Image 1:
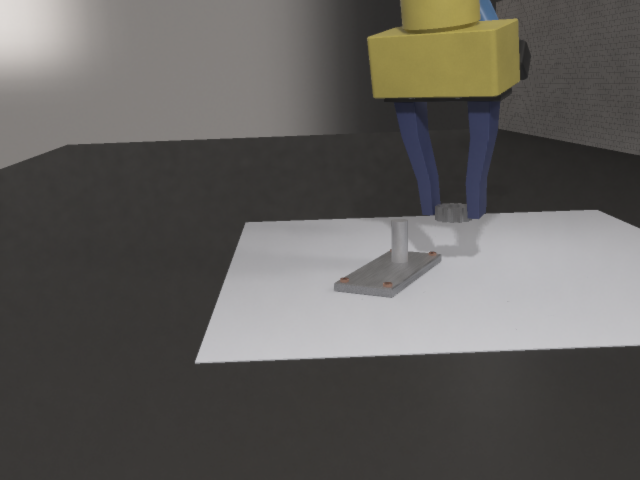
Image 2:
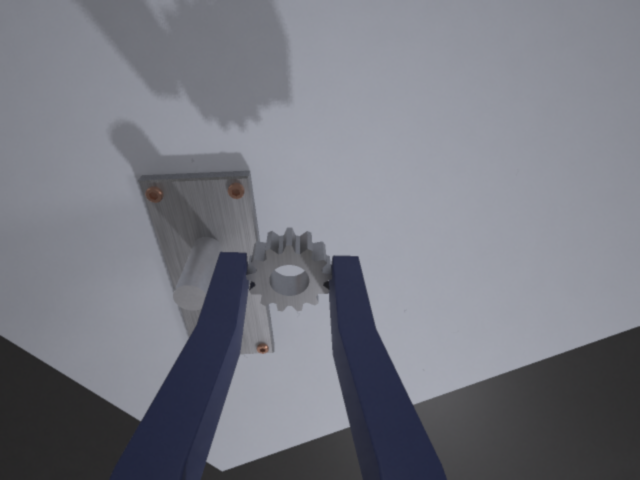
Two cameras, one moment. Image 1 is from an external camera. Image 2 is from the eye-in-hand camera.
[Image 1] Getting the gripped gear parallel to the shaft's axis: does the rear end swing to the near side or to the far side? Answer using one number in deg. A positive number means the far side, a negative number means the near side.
0
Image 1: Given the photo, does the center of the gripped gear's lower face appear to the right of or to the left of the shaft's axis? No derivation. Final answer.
Right
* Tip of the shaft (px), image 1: [399, 220]
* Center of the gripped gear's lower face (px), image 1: [453, 219]
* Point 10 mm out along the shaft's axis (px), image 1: [399, 207]
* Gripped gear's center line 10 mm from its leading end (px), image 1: [454, 206]
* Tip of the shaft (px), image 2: [190, 298]
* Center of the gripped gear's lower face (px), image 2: [290, 261]
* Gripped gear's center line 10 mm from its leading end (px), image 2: [289, 280]
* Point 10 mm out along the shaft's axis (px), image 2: [183, 318]
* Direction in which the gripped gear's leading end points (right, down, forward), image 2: [-0.04, -0.57, 0.82]
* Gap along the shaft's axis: 0 mm
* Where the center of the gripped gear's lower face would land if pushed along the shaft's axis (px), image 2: [290, 261]
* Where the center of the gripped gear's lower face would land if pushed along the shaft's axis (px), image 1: [453, 219]
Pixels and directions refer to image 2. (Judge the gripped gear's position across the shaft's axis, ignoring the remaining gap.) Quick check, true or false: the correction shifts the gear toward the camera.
False
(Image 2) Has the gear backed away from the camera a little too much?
No
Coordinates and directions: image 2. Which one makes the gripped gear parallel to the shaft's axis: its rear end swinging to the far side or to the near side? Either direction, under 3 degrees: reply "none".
none
